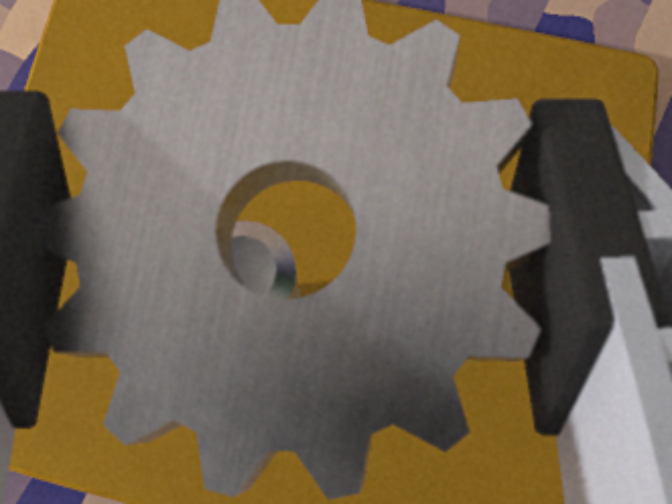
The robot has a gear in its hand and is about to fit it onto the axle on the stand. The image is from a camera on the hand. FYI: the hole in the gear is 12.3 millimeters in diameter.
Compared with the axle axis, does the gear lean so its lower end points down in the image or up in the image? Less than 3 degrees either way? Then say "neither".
neither

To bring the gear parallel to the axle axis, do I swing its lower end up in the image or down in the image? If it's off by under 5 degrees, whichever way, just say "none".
none

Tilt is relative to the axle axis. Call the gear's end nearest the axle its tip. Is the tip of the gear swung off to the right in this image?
Yes.

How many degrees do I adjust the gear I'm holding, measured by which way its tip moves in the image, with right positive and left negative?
-5°

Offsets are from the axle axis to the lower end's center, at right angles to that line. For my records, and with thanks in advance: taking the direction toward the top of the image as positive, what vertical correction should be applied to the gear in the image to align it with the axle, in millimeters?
-1.1 mm

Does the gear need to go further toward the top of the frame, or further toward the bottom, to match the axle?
Further toward the bottom
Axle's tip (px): [241, 269]
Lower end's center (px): [295, 244]
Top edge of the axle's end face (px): [242, 235]
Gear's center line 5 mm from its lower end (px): [289, 234]
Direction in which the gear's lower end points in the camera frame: [0.11, 0.32, 0.94]

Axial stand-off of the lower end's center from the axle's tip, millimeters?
Can't tell exactly from nearly end-on: about 5 to 16 mm. A side view would help.
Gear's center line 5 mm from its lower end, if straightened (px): [294, 233]
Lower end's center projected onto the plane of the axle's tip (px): [297, 258]
